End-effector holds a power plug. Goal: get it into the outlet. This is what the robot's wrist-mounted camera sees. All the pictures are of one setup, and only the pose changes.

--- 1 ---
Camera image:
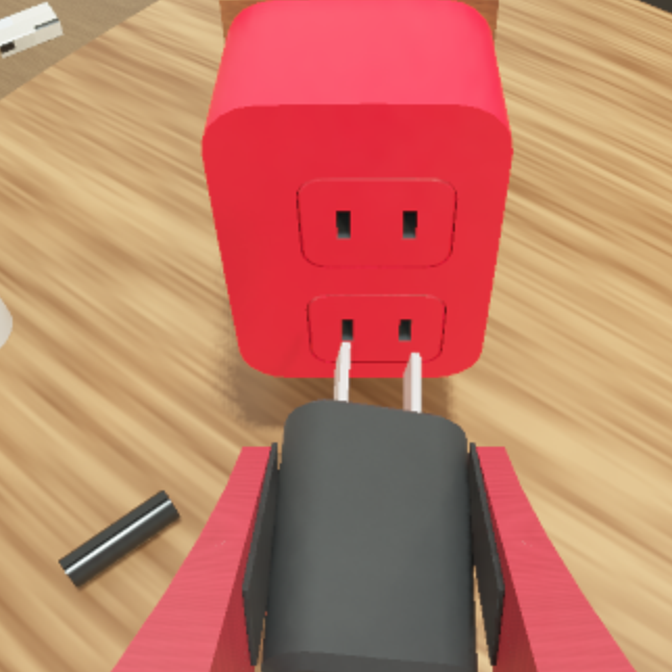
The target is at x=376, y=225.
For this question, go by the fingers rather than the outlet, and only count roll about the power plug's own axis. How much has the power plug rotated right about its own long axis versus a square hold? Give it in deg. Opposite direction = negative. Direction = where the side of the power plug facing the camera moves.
12
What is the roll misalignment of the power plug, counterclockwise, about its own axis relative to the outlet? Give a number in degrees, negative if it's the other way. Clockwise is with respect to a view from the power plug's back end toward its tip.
-12
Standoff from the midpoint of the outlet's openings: 25 mm

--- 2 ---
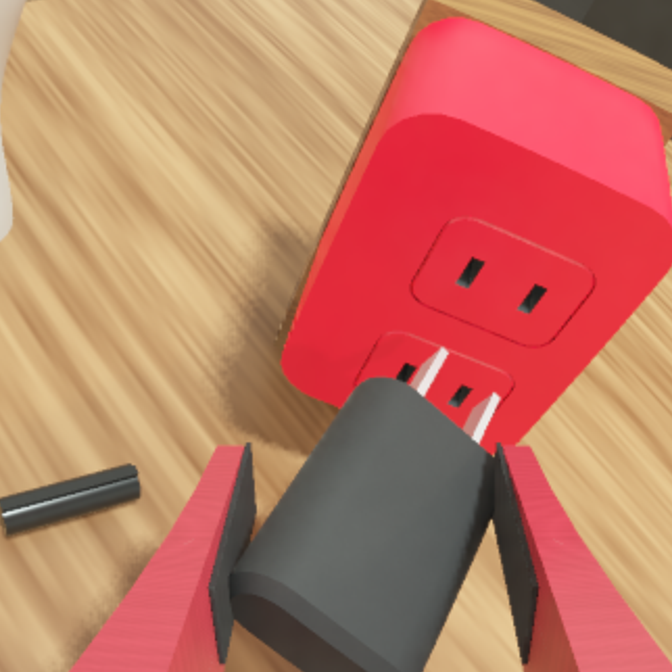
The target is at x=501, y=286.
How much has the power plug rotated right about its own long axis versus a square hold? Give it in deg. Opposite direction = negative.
35
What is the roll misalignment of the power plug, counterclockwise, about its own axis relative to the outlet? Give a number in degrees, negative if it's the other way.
-12
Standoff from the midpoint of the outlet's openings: 13 mm

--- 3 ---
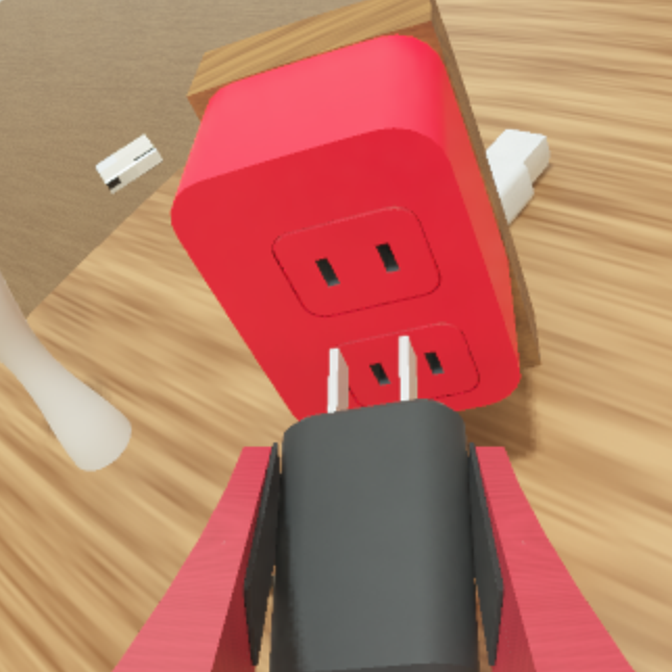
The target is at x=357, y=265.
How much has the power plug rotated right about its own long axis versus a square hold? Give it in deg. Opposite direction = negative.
-16
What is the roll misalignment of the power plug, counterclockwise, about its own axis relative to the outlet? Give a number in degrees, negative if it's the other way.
-3
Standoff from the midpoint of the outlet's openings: 23 mm

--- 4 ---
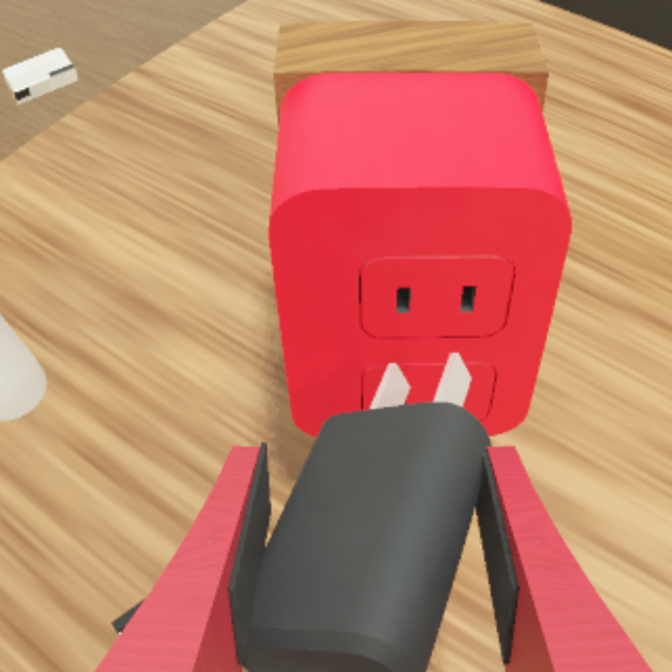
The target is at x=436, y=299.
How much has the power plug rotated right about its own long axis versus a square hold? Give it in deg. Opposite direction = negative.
-27
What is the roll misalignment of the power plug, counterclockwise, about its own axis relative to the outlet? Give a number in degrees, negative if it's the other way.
28
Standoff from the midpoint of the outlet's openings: 18 mm
